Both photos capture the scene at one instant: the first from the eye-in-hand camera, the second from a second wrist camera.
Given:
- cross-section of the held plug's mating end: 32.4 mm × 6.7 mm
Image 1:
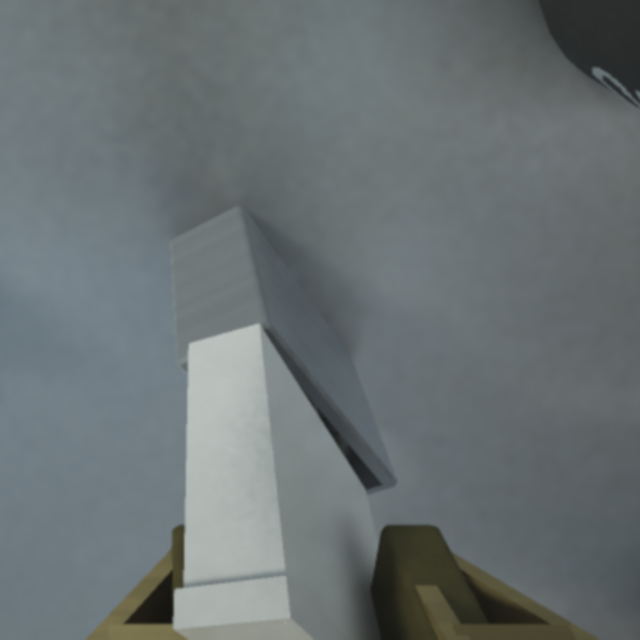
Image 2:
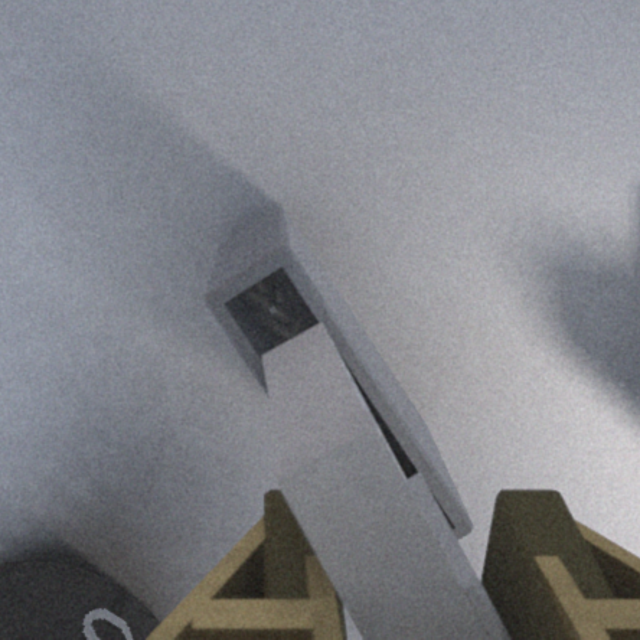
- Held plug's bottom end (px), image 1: (288, 423)
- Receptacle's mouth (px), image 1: (300, 432)
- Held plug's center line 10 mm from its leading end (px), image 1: (302, 529)
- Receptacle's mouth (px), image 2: (340, 416)
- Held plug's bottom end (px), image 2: (367, 478)
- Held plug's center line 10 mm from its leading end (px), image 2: (397, 551)
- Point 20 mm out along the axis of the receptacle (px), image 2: (375, 575)
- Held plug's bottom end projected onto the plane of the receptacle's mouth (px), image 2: (364, 465)
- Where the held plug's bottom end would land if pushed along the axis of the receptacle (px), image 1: (284, 405)
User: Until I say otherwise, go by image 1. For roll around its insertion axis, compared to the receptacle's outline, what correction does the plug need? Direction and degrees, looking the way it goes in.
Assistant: Counterclockwise 5°
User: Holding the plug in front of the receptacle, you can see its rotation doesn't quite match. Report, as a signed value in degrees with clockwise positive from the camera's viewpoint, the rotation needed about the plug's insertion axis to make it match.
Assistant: -5 degrees
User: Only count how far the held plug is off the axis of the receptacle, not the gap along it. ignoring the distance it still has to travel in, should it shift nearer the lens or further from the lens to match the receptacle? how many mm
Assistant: further from the lens, 5.6 mm
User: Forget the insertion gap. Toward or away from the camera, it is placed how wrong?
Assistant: Too much toward the camera
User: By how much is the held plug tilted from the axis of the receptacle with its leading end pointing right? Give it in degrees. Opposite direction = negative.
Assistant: 5
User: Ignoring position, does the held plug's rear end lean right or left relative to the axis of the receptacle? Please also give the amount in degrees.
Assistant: 5° left
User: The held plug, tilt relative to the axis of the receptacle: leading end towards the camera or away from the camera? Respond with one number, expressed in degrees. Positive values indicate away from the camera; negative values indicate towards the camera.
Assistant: -1
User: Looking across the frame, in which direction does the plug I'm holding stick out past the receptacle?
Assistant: To the left.
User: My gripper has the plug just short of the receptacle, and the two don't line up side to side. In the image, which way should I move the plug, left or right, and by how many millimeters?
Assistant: Right, 1.1 mm
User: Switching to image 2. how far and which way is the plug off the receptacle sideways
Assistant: 1.2 mm right
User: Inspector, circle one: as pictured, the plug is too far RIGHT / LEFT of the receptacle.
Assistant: Right
